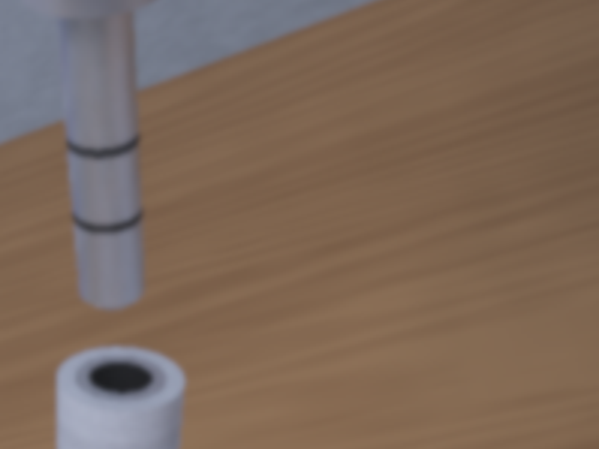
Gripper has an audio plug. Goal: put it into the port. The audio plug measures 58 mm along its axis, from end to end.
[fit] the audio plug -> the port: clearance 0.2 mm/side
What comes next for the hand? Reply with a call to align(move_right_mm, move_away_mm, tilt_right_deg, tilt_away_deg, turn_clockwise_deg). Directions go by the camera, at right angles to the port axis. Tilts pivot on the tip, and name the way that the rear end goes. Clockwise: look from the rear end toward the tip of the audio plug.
align(1.1, 1.5, 5, 9, 0)

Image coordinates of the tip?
[112, 296]

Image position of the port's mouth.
[120, 377]

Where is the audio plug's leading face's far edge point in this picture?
[113, 283]

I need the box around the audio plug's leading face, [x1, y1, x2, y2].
[89, 283, 135, 309]

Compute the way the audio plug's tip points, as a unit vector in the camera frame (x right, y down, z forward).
[0.09, 0.77, 0.63]

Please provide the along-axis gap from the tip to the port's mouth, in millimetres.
9.9

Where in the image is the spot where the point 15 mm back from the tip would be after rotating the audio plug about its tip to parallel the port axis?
[118, 146]

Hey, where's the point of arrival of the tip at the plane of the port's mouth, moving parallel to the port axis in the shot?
[109, 385]
